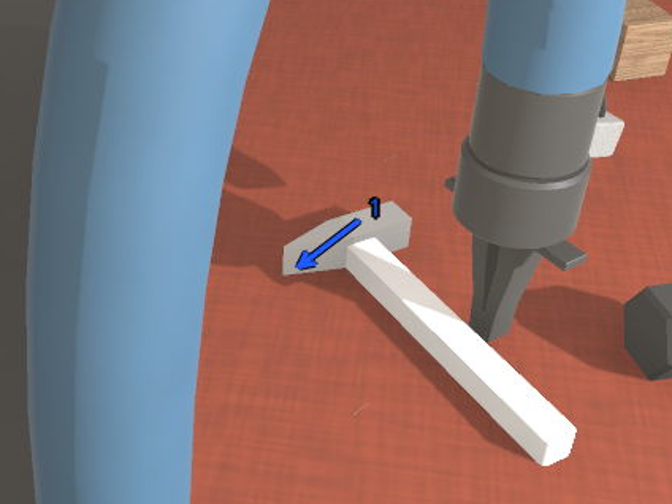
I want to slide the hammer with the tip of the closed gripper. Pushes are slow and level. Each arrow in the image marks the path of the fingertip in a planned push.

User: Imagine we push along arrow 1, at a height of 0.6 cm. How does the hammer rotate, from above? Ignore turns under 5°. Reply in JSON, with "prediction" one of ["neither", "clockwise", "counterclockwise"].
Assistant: {"prediction": "counterclockwise"}
